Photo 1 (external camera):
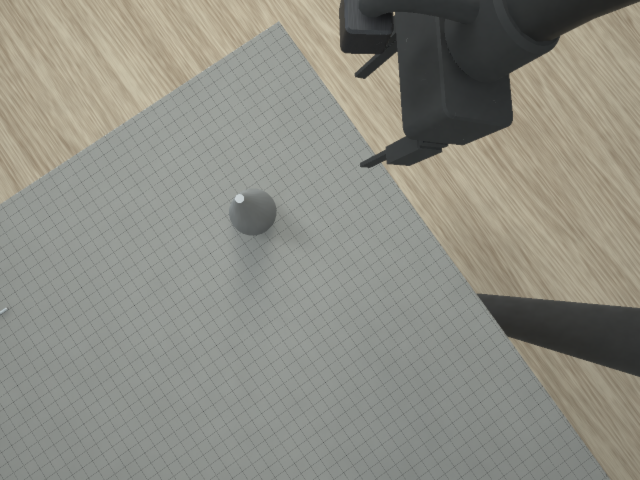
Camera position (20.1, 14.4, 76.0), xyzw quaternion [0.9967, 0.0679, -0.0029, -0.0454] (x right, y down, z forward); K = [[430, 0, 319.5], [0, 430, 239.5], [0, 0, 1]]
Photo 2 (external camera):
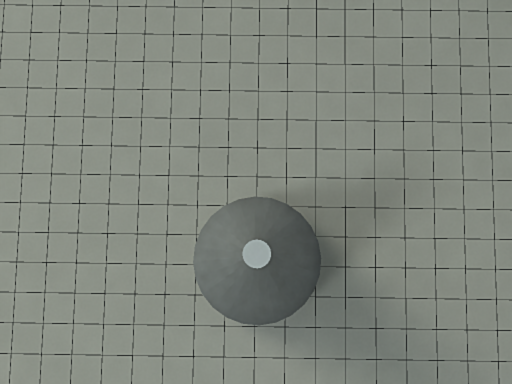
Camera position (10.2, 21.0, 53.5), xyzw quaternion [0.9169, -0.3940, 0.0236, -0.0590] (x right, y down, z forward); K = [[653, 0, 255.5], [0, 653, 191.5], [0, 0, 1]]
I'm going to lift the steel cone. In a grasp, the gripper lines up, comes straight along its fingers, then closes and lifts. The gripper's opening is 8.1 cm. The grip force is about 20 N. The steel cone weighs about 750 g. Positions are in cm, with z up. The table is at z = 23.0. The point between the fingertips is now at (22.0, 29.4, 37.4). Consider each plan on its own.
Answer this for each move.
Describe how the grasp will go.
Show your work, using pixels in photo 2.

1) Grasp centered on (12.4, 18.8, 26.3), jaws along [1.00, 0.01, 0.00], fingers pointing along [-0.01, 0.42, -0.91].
Open fingertips: (266, 347) and (397, 202)
Their height above the table: 3.3 cm
Way in: clear.
Between the pads: nothing. They close 0.3 cm to the side of it.
Answer: The fingers miss it, and close on air.

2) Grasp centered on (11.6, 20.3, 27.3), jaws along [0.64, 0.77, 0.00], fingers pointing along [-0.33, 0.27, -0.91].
Open fingertips: (281, 161) and (307, 363)
Their height above the table: 4.3 cm
Way in: clear.
The fingers overlap it by 1.1 cm from their tips.
They meet a corner or a slope.
That's too steep for friction to hold.
Answer: It slips out as the fingers close.
